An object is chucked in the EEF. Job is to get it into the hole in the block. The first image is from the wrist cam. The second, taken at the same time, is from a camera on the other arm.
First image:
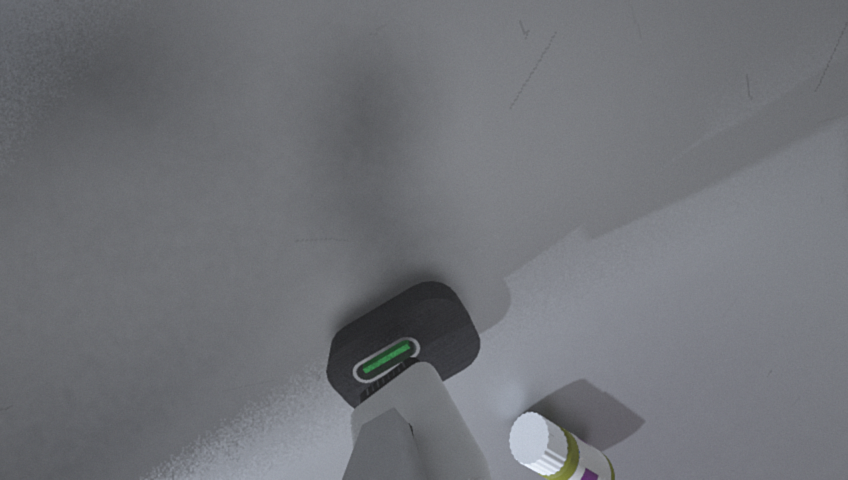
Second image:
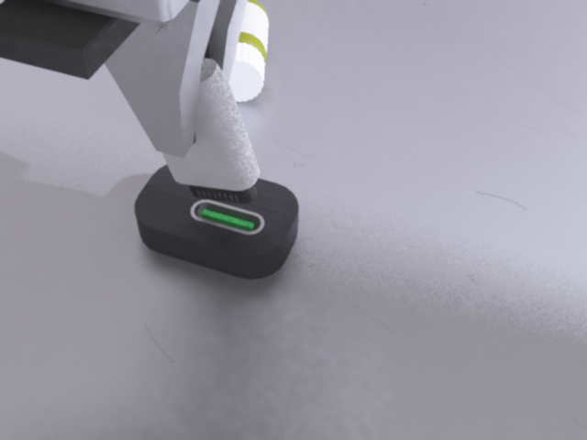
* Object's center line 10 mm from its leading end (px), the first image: [396, 401]
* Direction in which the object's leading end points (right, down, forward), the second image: [0.20, 0.64, 0.74]
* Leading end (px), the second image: [224, 193]
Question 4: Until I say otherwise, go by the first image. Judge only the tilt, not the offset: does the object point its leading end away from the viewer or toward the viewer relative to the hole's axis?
Away
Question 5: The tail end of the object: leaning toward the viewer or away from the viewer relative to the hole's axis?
Toward
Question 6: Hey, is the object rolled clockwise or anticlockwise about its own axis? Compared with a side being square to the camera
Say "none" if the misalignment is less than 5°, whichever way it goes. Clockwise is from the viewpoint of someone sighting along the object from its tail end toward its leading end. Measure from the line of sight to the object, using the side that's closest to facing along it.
Anticlockwise
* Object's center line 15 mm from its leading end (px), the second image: [210, 159]
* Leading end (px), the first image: [390, 381]
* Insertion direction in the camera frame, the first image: [-0.14, -0.35, 0.93]
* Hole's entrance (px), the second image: [227, 216]
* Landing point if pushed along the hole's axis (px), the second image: [225, 214]
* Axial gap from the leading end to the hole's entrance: 10.0 mm
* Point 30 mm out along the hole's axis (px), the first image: [390, 438]
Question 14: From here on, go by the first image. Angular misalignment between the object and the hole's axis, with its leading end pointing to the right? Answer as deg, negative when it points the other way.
-7.4
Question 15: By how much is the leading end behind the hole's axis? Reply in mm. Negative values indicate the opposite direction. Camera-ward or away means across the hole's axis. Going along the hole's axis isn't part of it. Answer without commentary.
0.1
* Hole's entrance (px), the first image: [386, 360]
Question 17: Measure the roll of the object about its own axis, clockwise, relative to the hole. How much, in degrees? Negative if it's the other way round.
0.0
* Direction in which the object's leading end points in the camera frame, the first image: [-0.26, -0.16, 0.95]
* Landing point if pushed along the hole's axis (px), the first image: [389, 360]
